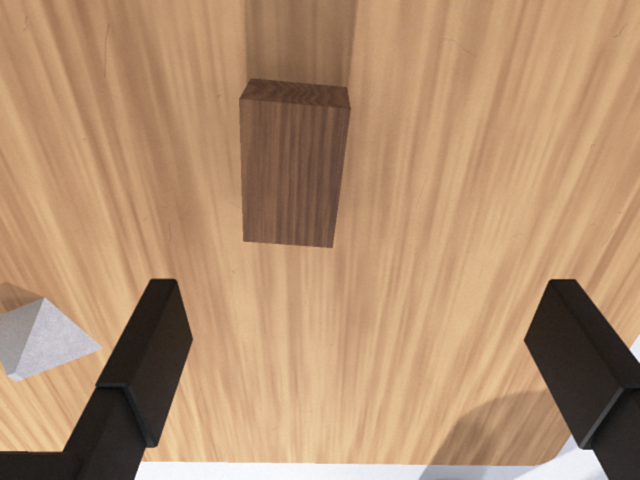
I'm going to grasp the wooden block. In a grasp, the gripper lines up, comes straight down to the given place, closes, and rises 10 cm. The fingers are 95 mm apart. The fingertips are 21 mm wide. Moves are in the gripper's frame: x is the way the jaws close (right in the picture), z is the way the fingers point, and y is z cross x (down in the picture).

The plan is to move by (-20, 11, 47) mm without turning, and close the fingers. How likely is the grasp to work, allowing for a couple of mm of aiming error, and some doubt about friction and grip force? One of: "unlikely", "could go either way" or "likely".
could go either way

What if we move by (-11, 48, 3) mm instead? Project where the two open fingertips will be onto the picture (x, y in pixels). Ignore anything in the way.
(185, 402) and (458, 403)

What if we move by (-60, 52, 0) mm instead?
(42, 416) and (315, 417)
